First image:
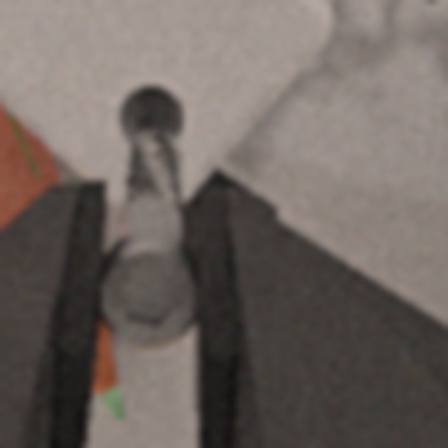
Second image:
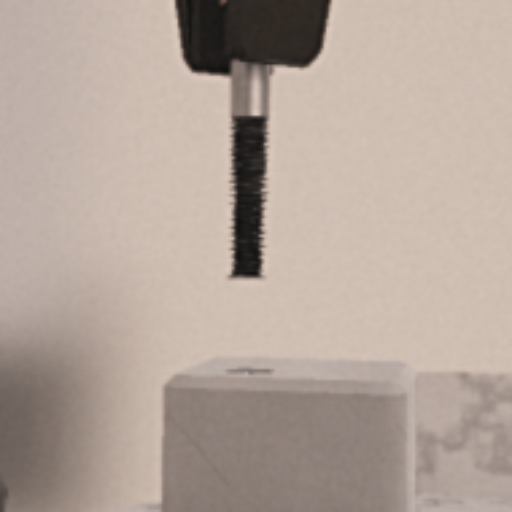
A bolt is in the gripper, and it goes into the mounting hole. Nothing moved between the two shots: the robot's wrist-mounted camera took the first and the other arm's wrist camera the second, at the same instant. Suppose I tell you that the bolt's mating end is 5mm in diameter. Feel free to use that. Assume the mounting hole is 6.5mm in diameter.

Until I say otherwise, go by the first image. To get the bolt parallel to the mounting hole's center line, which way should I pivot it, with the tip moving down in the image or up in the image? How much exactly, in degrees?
0°
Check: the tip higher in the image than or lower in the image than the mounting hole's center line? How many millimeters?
1 mm lower
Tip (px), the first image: (154, 156)
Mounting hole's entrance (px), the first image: (151, 118)
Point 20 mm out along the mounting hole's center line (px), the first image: (148, 178)
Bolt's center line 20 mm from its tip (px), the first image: (151, 226)
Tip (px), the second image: (247, 278)
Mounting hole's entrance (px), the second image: (247, 371)
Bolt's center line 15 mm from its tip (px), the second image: (249, 154)
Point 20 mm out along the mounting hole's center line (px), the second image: (250, 206)
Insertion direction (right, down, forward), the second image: [-0.02, 1.00, -0.02]
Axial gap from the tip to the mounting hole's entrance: 11 mm
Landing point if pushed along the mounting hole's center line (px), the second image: (245, 371)
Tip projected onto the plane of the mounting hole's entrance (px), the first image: (155, 124)
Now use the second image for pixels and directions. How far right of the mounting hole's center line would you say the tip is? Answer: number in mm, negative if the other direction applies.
0
